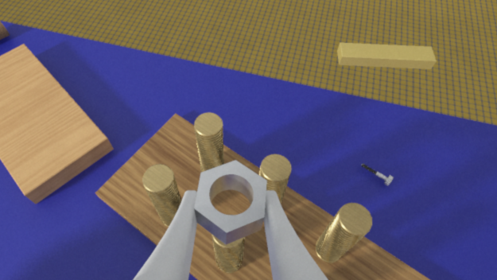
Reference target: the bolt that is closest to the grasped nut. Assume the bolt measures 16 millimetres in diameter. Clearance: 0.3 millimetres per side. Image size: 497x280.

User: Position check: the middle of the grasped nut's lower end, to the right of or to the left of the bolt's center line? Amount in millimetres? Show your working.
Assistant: Lower end at [230, 208], bolt at [228, 230]
Gap along the axis ≈ 22.9 mm
Pushed straight on, it lands at [230, 226]
Its miss has a component of 2.1 px right
Scale that way ≈ 2.19 px/mm
Offset = 2.1 / 2.19 = 1.0 mm
=> right, 1.0 mm
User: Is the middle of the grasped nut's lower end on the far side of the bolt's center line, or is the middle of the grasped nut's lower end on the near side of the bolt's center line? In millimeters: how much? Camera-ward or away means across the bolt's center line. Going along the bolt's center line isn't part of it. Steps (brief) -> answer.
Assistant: Lower end at [230, 208], bolt at [228, 230]
Gap along the axis ≈ 22.9 mm
Pushed straight on, it lands at [230, 226]
Its miss has a component of 4.1 px to the far side
Scale that way ≈ 2.18 px/mm
Offset = 4.1 / 2.18 = 1.9 mm
=> far side, 1.9 mm
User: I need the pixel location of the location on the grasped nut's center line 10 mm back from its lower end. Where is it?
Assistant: [231, 198]
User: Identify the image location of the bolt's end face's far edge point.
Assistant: [228, 214]
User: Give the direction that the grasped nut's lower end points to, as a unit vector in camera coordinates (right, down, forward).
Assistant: [-0.03, 0.59, 0.81]
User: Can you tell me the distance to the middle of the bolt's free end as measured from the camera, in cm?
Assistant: 17.0 cm
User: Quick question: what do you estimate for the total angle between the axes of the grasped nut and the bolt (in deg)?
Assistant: 3 deg
